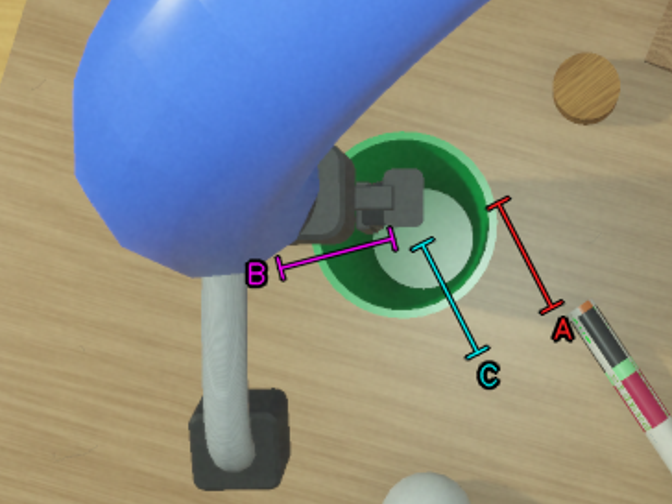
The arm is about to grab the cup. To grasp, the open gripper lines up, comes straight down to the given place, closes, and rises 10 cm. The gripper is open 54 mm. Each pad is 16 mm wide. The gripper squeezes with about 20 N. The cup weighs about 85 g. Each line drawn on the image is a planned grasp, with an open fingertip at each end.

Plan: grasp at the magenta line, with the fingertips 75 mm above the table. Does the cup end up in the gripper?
Yes
